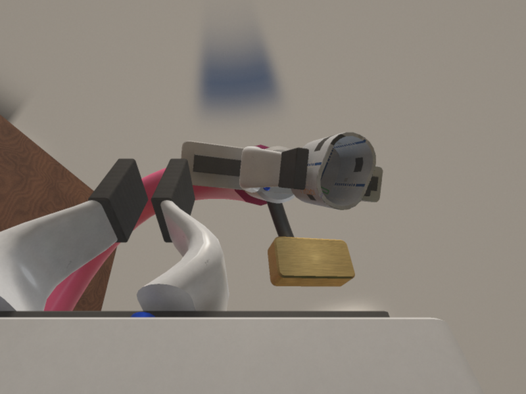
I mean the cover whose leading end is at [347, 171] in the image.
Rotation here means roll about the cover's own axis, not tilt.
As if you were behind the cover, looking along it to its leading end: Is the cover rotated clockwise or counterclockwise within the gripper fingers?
counterclockwise
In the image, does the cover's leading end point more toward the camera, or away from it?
toward
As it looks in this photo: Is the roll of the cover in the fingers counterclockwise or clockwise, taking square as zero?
clockwise
